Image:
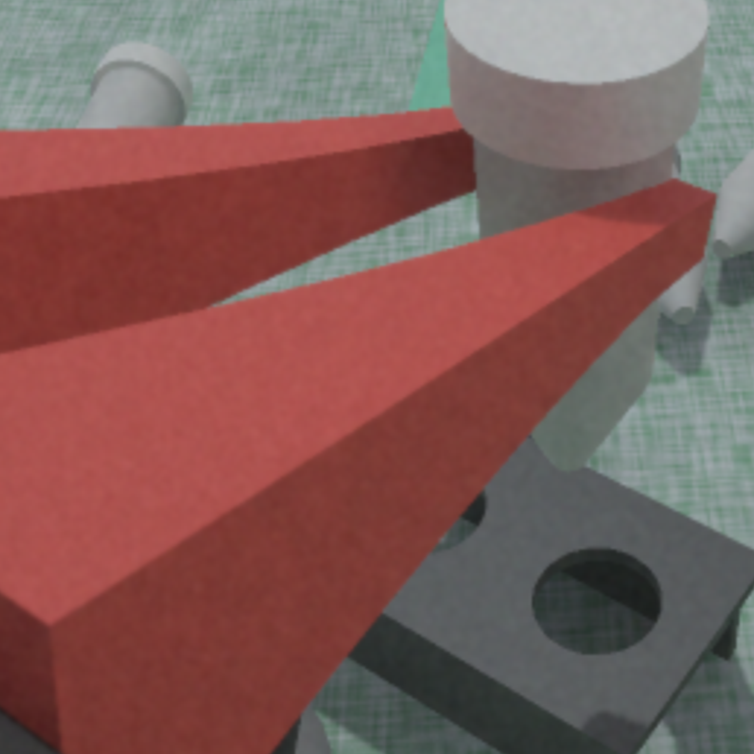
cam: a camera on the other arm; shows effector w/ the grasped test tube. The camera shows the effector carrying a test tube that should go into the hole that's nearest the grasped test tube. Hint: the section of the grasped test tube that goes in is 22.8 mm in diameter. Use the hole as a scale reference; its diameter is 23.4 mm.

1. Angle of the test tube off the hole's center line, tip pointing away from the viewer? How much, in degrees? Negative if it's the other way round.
2

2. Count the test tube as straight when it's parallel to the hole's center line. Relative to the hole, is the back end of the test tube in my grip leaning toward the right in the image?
Yes

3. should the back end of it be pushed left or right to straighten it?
left

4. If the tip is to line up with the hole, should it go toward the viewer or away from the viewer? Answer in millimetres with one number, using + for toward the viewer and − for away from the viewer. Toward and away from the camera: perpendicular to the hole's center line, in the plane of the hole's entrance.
-4.8

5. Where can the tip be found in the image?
[568, 456]

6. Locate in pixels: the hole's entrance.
[597, 599]

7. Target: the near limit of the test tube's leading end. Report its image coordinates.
[568, 471]

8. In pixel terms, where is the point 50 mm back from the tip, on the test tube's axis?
[573, 183]

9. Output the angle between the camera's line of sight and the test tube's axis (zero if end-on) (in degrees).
40 degrees

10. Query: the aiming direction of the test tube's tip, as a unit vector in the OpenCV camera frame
[-0.04, 0.65, 0.76]

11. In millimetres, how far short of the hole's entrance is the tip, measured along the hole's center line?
43.7 mm

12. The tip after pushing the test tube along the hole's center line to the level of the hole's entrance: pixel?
[576, 622]

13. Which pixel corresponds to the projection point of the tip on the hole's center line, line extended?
[593, 432]
